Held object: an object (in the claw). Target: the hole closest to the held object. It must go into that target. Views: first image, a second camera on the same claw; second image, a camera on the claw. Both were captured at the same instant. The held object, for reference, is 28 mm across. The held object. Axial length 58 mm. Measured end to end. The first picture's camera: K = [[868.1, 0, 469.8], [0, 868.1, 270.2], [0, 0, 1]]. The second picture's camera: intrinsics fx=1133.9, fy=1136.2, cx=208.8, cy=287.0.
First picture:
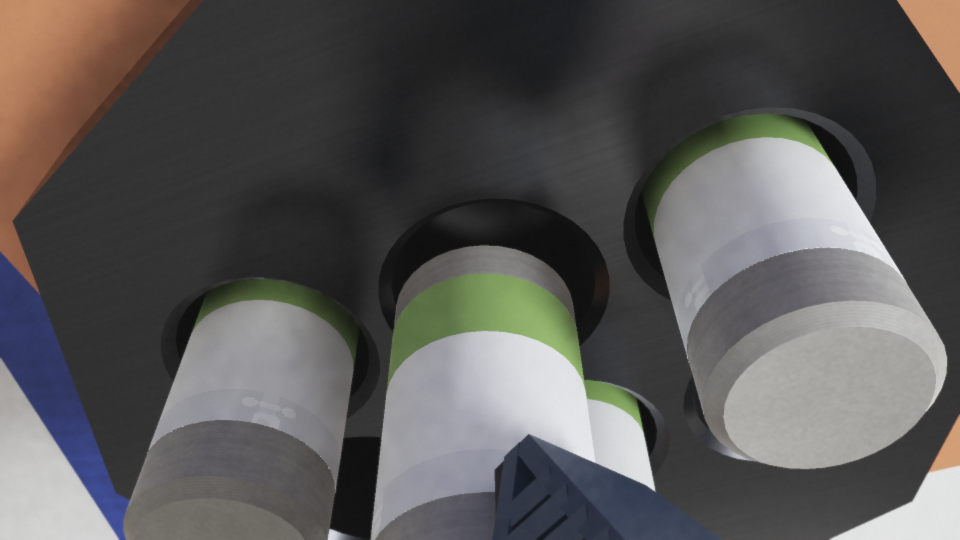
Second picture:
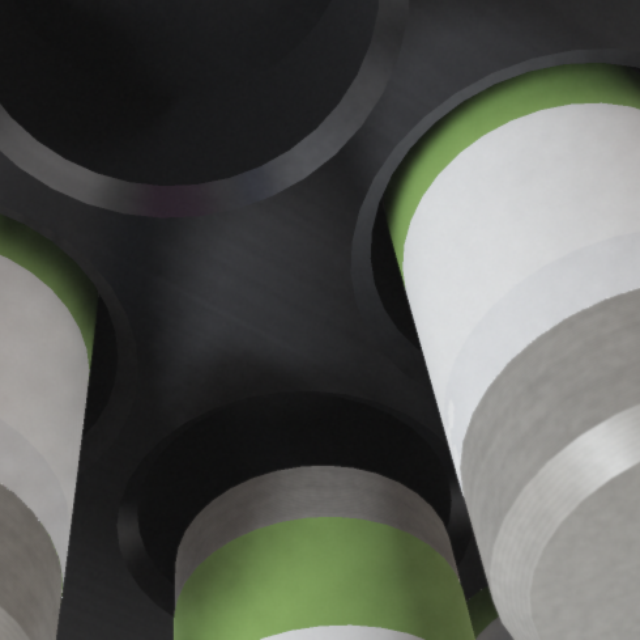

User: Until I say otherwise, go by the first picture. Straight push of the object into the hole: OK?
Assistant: Yes. It's lined up and straight, so push it straight in.
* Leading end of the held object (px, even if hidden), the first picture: (484, 308)
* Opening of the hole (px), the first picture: (493, 294)
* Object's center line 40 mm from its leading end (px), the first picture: (487, 520)
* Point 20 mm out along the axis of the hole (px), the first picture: (496, 384)
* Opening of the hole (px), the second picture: (295, 530)
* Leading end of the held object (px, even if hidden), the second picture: (311, 553)
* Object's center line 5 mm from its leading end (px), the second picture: (315, 591)
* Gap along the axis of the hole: 2 mm
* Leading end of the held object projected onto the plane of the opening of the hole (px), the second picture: (309, 535)
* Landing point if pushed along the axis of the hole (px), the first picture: (484, 298)
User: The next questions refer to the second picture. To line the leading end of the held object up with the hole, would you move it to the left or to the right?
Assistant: Left
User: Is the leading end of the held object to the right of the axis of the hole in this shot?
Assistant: Yes
